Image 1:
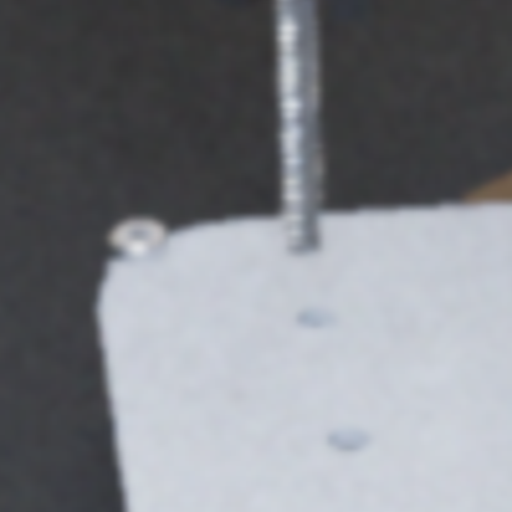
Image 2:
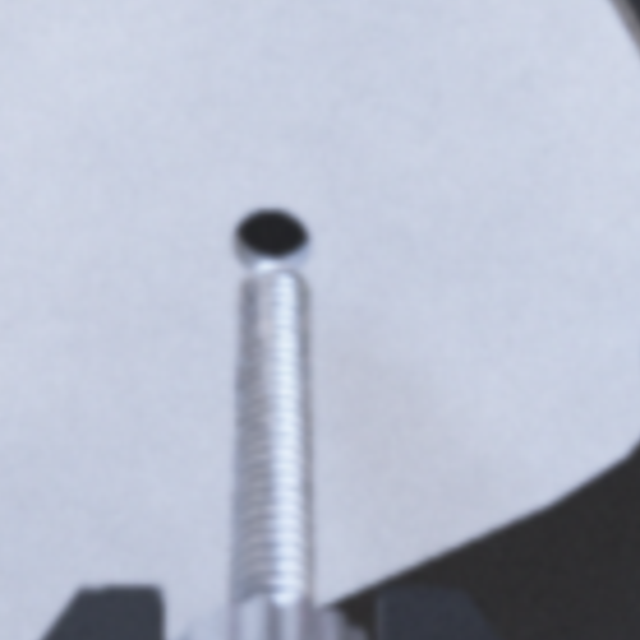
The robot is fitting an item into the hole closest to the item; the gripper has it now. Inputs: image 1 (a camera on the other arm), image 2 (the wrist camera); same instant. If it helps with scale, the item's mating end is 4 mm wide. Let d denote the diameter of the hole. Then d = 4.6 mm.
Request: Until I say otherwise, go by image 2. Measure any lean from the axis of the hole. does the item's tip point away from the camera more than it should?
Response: no
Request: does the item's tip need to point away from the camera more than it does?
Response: yes
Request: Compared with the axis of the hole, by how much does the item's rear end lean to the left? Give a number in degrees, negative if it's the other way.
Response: -4
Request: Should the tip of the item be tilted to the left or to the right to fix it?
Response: The tip should be tilted to the right.
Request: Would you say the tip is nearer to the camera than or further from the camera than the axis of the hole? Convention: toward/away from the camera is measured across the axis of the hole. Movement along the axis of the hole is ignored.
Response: nearer
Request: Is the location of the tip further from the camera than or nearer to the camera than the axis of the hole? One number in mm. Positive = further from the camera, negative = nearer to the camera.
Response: -2.2
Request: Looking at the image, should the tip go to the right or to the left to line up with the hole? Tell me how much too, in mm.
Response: left, 0.5 mm
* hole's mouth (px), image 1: (317, 317)
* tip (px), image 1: (303, 250)
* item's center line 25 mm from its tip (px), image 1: (296, 15)
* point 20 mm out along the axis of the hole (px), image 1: (318, 144)
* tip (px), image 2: (274, 290)
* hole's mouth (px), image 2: (271, 243)
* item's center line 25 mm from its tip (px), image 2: (271, 606)
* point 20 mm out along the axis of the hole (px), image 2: (245, 442)
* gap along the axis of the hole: 8.9 mm
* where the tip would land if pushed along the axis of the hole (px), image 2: (284, 210)
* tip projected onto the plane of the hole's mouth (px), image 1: (303, 325)
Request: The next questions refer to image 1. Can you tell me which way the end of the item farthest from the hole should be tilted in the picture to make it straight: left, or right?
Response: Right
